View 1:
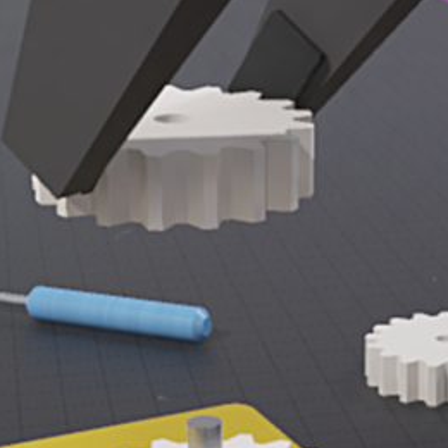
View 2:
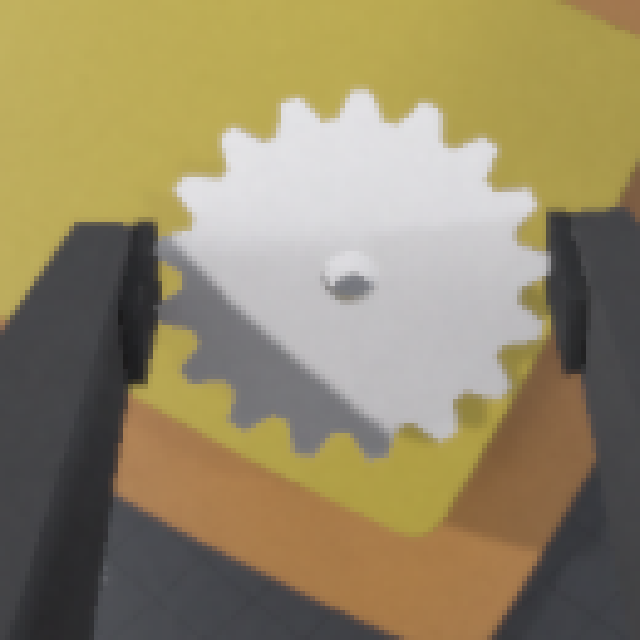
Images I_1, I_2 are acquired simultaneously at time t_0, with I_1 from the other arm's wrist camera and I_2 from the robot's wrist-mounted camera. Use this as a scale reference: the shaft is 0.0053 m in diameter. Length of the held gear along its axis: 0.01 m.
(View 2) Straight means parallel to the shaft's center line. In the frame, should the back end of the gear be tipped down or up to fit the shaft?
up
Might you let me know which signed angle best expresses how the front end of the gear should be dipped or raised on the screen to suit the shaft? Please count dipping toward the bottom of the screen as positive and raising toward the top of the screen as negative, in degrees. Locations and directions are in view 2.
+3°
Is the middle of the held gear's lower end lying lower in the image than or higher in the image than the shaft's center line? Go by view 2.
higher
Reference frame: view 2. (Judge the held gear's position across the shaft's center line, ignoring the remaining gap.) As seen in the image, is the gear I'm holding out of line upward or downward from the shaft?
upward
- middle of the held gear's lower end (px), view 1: (174, 187)
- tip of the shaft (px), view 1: (203, 421)
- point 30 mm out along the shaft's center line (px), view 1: (193, 227)
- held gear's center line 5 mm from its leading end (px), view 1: (173, 153)
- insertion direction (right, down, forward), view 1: [0.02, 0.93, 0.36]
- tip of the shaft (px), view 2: (352, 294)
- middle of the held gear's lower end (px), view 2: (352, 271)
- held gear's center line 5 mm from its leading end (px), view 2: (351, 274)
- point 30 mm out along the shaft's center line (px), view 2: (352, 299)
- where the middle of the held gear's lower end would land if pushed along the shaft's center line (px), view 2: (352, 270)
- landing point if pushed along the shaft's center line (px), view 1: (187, 417)
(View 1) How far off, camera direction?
2.1 mm too far from the camera.
